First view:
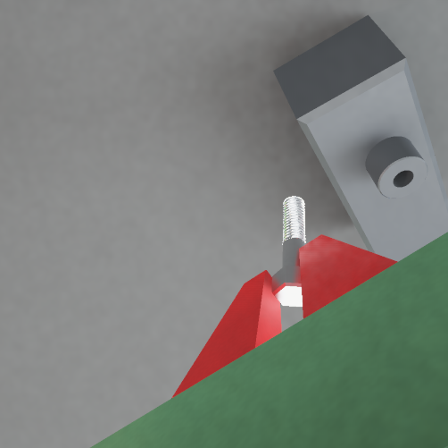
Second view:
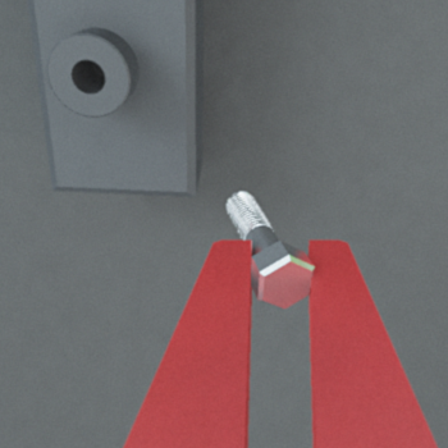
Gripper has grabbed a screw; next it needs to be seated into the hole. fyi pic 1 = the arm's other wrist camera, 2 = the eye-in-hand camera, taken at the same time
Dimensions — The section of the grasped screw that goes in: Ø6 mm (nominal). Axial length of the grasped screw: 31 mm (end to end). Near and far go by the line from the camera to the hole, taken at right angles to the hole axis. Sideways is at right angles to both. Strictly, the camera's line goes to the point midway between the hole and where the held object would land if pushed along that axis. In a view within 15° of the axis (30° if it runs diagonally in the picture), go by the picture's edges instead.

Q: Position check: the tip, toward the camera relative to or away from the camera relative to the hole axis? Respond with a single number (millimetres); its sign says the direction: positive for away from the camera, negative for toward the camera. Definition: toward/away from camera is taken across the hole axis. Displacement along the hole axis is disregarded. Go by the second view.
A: 7.8

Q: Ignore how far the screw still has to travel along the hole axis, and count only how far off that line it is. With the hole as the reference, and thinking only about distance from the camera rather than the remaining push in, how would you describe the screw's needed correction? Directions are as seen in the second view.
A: Closer to the camera
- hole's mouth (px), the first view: [403, 178]
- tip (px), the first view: [293, 202]
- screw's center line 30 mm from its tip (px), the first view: [294, 293]
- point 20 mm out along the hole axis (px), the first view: [432, 223]
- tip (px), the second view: [240, 204]
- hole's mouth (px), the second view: [88, 77]
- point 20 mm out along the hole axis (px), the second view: [59, 98]
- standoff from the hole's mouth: 9.4 mm
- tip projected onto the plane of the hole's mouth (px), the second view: [240, 188]
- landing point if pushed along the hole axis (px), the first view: [285, 181]

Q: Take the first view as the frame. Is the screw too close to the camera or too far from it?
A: Too close

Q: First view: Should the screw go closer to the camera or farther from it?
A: Farther

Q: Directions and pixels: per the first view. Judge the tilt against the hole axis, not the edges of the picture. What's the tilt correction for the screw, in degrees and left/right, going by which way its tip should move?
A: 15° left
